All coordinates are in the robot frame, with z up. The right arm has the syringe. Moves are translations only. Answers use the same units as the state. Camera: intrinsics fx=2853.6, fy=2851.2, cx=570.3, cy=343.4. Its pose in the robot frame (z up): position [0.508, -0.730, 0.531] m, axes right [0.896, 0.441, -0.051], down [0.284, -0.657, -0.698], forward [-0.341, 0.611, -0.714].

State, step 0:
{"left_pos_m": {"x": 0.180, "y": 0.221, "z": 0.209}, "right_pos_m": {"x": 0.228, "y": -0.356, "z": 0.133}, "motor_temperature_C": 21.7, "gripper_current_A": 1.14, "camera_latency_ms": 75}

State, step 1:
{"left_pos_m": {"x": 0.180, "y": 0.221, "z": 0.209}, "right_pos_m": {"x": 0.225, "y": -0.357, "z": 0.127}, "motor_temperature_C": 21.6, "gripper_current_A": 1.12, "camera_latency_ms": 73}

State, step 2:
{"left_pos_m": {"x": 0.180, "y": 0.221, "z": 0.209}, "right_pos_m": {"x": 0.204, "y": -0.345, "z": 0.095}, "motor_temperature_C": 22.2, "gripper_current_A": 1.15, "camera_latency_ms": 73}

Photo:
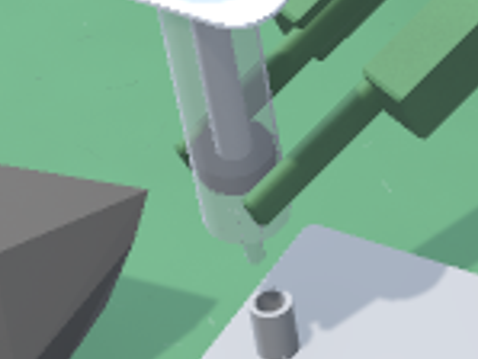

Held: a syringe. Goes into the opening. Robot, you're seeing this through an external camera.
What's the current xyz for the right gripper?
{"x": 0.204, "y": -0.345, "z": 0.095}

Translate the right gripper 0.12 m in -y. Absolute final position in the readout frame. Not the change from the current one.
{"x": 0.204, "y": -0.465, "z": 0.095}
